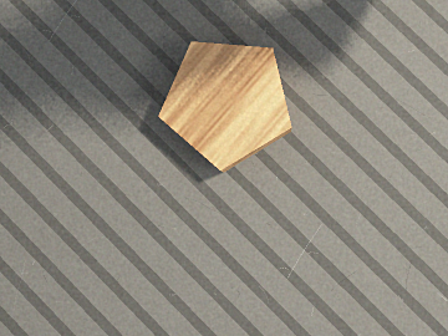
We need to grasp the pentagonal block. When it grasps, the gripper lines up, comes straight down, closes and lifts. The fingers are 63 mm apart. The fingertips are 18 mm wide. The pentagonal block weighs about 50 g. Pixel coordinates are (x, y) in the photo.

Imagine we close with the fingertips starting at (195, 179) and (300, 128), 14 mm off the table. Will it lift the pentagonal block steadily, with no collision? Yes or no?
Yes
